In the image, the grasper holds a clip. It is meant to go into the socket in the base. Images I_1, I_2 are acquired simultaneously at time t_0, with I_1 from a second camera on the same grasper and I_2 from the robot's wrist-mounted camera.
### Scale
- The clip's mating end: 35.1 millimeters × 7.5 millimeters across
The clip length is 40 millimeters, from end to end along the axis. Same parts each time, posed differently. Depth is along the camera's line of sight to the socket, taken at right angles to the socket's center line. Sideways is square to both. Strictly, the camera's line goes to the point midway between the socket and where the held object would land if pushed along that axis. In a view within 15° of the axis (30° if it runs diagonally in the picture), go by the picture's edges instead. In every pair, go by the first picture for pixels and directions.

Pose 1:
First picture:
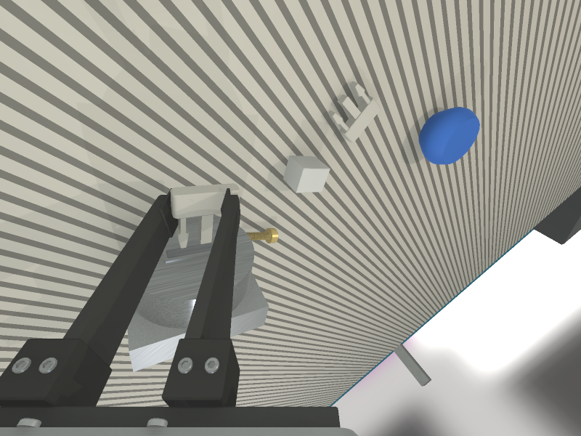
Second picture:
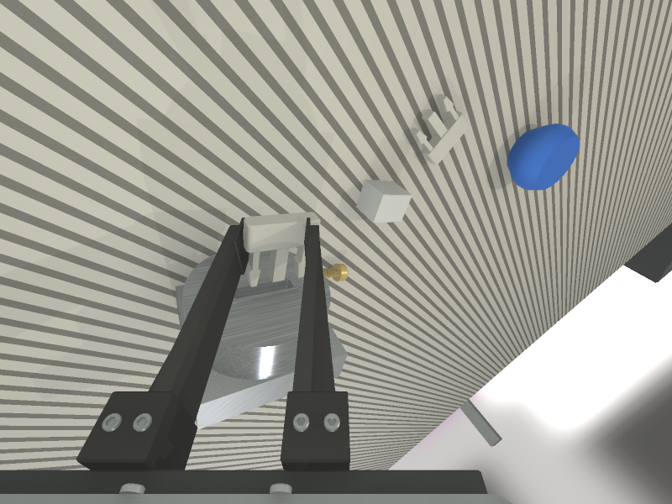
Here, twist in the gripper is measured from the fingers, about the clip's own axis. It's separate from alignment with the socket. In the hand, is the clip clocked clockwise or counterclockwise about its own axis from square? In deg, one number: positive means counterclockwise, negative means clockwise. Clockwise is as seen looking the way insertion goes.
28.8
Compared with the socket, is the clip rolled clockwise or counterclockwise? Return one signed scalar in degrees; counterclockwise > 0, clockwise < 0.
0.6
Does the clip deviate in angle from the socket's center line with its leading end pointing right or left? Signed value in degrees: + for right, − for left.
0.1
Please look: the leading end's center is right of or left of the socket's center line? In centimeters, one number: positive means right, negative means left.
0.61
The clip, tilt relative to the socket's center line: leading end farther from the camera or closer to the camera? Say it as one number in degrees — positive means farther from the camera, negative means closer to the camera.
0.0
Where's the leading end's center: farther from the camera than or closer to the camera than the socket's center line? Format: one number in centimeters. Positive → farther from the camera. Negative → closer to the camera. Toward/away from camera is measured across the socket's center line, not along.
-0.21
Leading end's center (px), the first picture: [204, 240]
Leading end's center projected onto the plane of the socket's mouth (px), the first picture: [204, 251]
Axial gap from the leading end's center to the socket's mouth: 1.01 cm

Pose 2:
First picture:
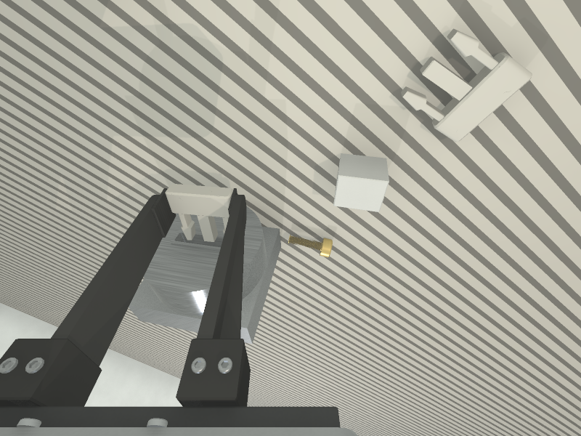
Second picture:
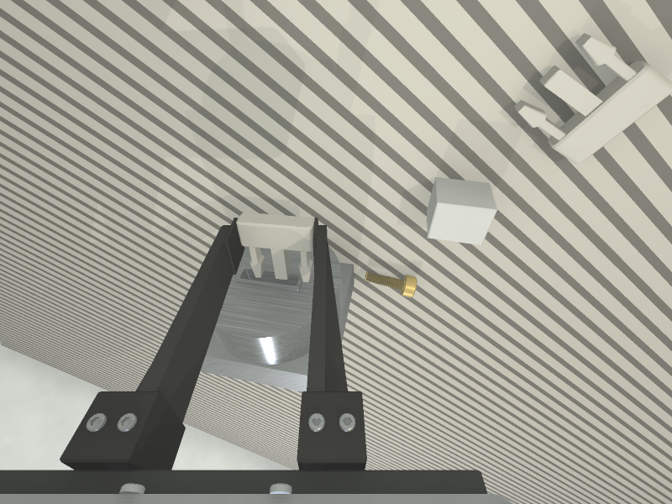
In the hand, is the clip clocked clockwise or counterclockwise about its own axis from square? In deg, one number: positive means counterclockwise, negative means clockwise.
-7.4
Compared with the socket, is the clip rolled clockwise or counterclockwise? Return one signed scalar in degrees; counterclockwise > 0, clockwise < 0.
4.7
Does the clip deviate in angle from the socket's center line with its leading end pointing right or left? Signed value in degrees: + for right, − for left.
-3.6
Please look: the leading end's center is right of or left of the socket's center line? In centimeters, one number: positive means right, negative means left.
0.71
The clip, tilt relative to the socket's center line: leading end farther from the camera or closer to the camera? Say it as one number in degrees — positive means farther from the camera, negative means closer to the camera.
-0.8
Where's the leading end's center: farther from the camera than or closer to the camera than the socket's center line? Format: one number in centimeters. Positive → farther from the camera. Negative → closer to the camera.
-0.56
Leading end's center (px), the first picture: [211, 238]
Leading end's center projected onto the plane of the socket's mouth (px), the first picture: [212, 241]
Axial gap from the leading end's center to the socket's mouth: 0.30 cm
